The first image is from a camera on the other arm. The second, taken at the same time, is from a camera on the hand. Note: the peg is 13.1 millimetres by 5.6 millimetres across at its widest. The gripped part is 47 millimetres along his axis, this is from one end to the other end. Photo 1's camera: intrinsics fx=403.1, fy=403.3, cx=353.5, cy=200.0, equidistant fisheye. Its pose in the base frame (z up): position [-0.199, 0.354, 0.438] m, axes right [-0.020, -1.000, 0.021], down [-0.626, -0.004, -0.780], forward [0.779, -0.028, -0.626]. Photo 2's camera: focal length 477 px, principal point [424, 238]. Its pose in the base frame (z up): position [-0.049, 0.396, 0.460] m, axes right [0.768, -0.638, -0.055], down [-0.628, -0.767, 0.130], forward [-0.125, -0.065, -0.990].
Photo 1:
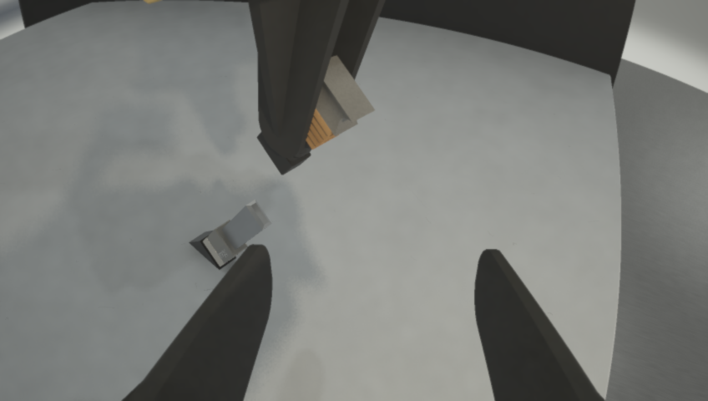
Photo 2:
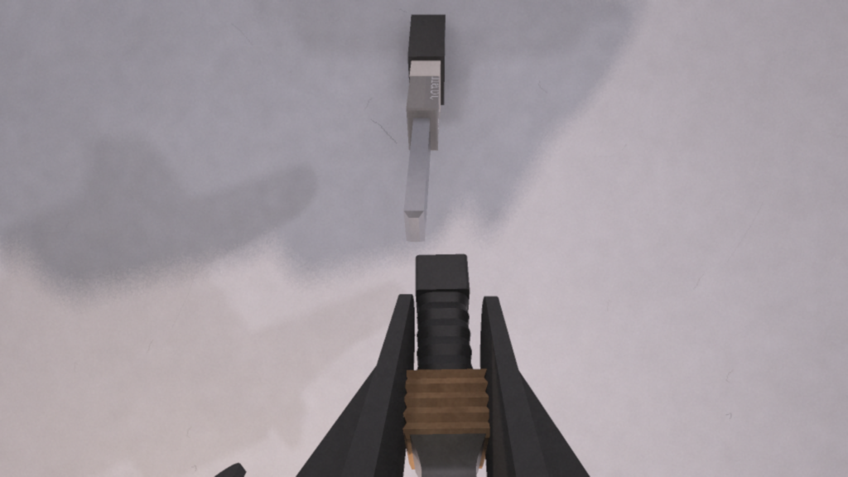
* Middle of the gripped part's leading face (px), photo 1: [278, 151]
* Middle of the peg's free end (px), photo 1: [259, 213]
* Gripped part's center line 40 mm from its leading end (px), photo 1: [332, 98]
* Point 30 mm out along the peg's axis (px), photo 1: [286, 191]
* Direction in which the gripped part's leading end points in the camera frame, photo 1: [-0.57, 0.33, 0.76]
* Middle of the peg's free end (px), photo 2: [414, 230]
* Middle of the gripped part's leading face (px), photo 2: [441, 278]
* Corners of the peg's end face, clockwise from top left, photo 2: [408, 217], [418, 217], [419, 241], [410, 241]
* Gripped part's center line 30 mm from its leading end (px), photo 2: [445, 412]
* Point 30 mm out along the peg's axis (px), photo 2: [407, 321]
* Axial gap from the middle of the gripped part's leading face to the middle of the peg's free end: 28 mm
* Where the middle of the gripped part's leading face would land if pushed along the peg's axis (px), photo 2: [443, 192]
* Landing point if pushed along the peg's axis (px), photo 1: [255, 176]
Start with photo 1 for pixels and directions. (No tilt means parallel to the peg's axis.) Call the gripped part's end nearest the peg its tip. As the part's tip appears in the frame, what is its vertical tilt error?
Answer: Tip tilted down
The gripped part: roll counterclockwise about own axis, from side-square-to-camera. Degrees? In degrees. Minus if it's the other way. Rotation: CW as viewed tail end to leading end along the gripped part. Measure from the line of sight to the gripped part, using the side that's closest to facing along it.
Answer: -14
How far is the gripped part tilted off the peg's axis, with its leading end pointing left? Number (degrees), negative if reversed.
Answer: 3
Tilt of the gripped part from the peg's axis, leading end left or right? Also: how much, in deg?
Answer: Left, 3 deg
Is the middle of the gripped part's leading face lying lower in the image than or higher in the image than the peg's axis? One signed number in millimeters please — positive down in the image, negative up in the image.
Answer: -17
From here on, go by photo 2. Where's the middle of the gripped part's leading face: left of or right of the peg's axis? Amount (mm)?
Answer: Right, 7 mm
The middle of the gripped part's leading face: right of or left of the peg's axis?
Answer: Right
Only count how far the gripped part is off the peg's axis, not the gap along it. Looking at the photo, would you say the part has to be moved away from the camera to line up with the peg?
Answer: Yes
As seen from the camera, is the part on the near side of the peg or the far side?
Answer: near
